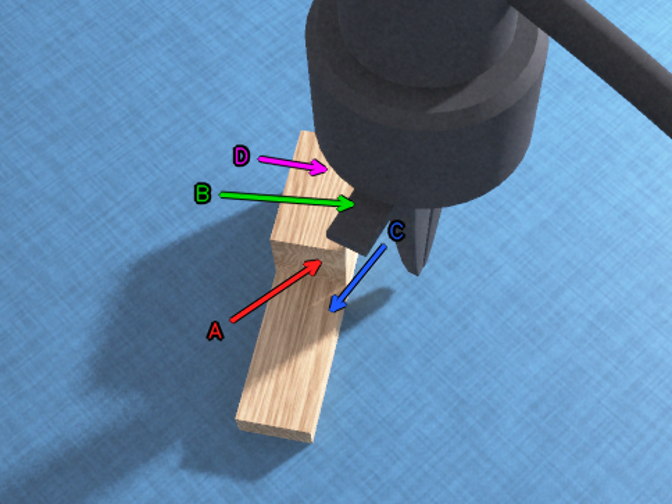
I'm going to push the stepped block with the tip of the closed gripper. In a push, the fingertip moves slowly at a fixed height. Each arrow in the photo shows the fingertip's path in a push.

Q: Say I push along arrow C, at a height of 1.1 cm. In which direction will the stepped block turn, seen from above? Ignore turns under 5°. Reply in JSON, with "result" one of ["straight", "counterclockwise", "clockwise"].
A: {"result": "clockwise"}
